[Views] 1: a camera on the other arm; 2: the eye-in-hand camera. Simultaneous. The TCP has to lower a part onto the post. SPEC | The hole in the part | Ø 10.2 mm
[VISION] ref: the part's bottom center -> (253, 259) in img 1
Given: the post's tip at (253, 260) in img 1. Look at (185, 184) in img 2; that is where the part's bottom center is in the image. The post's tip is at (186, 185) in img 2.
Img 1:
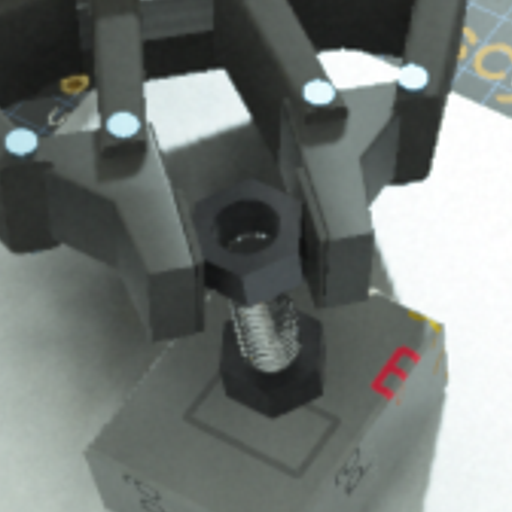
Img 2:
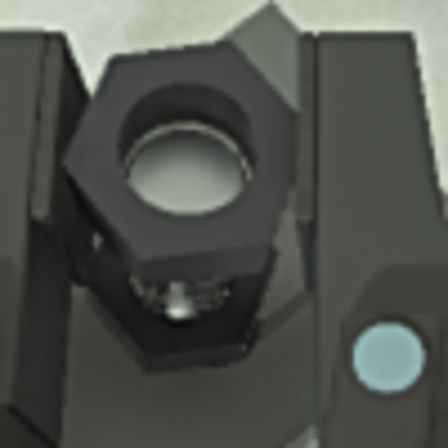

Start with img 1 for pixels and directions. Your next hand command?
It's lined up and straight, so guide it straight on.
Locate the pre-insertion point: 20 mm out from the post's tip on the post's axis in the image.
(236, 179)
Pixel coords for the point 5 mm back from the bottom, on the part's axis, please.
(249, 240)
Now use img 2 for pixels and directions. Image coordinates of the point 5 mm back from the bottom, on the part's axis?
(186, 162)
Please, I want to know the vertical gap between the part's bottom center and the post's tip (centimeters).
0.02 cm
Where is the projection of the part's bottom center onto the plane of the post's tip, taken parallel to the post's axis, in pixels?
(185, 184)
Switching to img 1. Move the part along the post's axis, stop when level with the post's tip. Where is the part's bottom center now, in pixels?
(253, 260)
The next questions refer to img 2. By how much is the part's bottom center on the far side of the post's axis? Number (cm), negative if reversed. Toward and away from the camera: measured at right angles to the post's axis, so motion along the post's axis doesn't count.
0.00
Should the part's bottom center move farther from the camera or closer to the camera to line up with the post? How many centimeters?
0.00 cm
